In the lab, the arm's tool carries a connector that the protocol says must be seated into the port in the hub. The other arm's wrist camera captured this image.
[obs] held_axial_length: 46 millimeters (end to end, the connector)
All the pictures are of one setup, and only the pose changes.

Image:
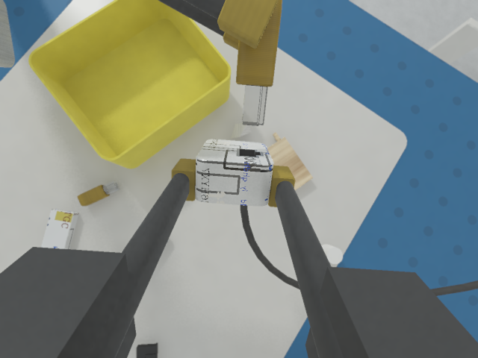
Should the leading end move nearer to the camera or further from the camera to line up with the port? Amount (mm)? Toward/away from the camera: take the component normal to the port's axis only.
0.0 mm
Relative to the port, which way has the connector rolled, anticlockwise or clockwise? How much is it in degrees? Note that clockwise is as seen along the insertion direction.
0°
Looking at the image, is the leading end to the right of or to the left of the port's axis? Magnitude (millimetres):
0.0 mm
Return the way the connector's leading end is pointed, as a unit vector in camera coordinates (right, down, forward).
[-0.08, 0.93, 0.35]

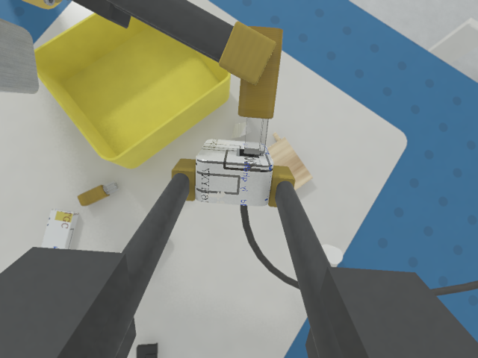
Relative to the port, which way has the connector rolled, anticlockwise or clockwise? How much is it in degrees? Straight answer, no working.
Clockwise, 3°
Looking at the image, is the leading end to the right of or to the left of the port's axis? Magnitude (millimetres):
Right, 1.9 mm
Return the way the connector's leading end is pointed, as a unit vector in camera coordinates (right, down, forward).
[-0.08, 0.93, 0.35]

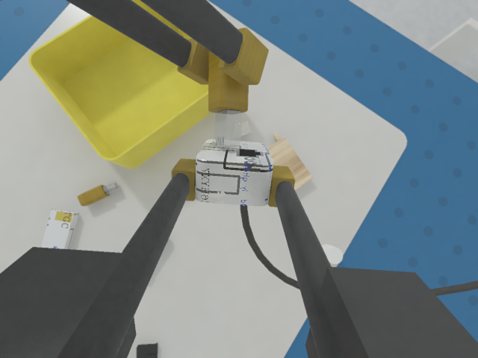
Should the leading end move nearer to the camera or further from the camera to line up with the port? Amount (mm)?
Nearer, 2.0 mm
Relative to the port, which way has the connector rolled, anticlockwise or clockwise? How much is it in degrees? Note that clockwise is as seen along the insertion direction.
Anticlockwise, 29°
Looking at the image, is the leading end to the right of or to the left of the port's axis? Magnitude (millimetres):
Left, 9.2 mm
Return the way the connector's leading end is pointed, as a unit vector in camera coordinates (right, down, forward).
[-0.03, 0.99, 0.13]

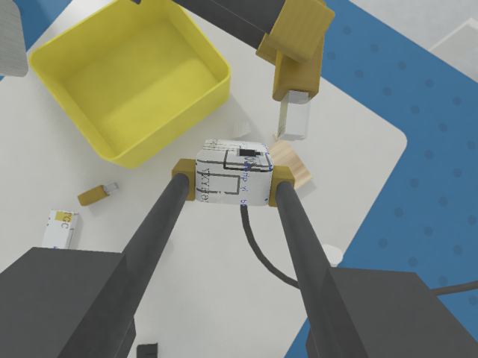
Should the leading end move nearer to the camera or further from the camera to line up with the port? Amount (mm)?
Further, 14.9 mm
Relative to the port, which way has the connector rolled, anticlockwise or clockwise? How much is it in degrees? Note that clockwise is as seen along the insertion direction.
Anticlockwise, 3°
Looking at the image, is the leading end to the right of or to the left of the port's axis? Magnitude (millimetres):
Right, 15.8 mm
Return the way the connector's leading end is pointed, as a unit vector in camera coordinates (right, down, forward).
[-0.11, 0.99, -0.01]

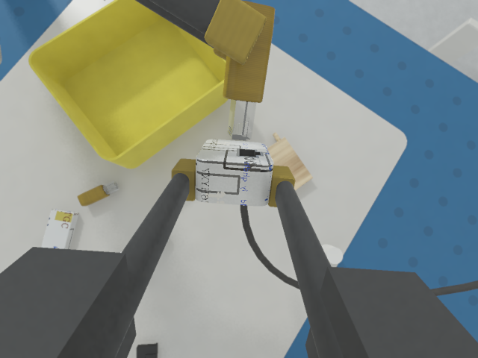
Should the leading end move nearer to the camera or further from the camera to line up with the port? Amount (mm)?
Further, 2.5 mm
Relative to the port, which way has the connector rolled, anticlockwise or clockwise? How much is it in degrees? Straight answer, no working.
Anticlockwise, 12°
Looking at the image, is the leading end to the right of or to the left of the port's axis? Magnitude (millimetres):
Left, 5.0 mm
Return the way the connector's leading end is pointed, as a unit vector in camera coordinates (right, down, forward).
[-0.13, 0.93, 0.35]

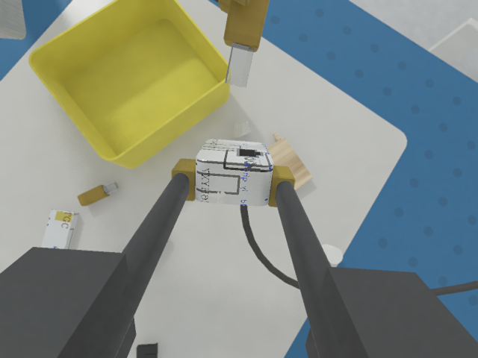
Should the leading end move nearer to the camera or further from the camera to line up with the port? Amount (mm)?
Nearer, 7.7 mm
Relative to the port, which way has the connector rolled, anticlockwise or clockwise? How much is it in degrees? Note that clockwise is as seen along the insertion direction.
0°
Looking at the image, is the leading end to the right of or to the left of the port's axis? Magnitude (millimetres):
Left, 8.5 mm
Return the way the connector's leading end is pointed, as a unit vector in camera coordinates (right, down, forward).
[-0.22, 0.91, 0.34]
